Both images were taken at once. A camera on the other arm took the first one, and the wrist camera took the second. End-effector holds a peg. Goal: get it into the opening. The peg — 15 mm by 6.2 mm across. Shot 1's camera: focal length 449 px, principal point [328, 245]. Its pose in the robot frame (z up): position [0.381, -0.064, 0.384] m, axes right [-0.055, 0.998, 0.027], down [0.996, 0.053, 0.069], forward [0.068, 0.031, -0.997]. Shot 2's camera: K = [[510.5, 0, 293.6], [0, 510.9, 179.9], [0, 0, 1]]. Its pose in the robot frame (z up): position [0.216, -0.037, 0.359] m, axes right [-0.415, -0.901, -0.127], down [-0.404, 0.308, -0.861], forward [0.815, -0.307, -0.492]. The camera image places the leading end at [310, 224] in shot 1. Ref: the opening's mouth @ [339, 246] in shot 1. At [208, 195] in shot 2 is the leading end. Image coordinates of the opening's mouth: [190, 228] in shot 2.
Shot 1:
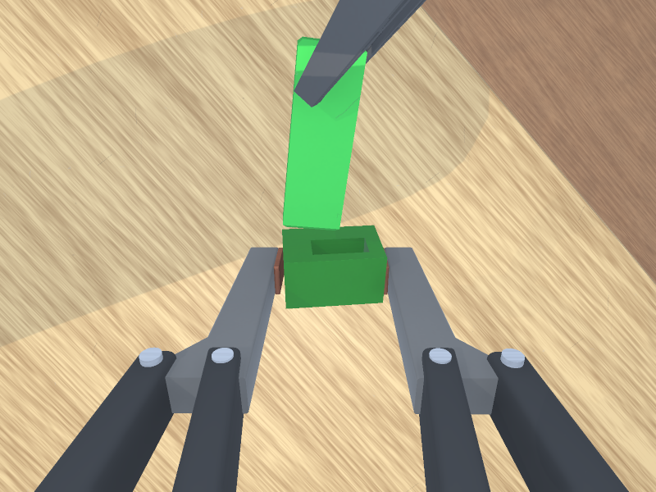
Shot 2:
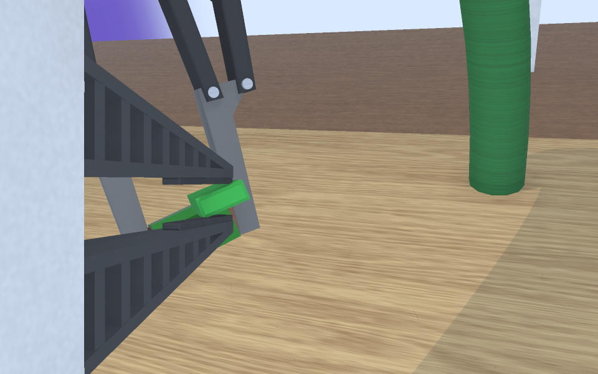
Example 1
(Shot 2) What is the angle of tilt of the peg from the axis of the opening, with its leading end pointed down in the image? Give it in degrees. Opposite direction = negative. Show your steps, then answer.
Leading end at [208, 195]
30 mm back along its center line: [217, 197]
If it were straight, that would be at [226, 191]
The difference has a component of 6.4 px down in the image
At about 3.11 px/mm, that's 6.4 / 3.11 = 2.1 mm
Its back end leans asin(2.1 / 30) = 4° that way, so its leading end points up in the image
So: -4
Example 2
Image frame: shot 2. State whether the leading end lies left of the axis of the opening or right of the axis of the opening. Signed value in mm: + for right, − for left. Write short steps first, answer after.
Leading end at [208, 195], opening at [190, 228]
Gap along the axis ≈ 13.3 mm
Pushed straight in, it lands at [202, 196]
Its miss has a component of 11.0 px right
Scale that way ≈ 2.51 px/mm
Offset = 11.0 / 2.51 = 4.4 mm
So: 4.4
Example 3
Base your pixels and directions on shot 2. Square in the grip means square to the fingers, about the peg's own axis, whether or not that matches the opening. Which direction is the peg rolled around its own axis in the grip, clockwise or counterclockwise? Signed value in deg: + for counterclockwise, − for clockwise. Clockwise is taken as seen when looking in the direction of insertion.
23
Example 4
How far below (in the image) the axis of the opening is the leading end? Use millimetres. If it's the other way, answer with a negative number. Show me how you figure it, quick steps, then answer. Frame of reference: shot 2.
Leading end at [208, 195], opening at [190, 228]
Gap along the axis ≈ 13.3 mm
Pushed straight in, it lands at [202, 196]
Its miss has a component of 32.1 px up in the image
Scale that way ≈ 2.51 px/mm
Offset = 32.1 / 2.51 = 12.8 mm
So: -12.8
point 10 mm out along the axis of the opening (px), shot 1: [340, 217]
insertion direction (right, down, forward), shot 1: [-0.01, 0.85, 0.53]
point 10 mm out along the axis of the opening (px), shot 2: [195, 229]
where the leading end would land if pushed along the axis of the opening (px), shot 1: [310, 265]
